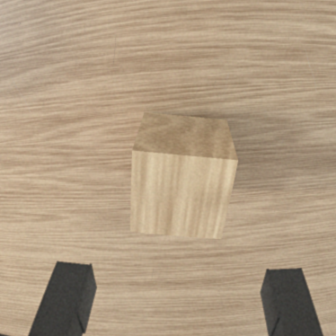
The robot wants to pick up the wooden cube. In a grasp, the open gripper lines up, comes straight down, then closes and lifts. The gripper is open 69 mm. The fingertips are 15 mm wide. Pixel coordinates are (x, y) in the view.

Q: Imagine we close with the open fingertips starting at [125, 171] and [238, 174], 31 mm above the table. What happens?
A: It's held firmly, and lifts cleanly.
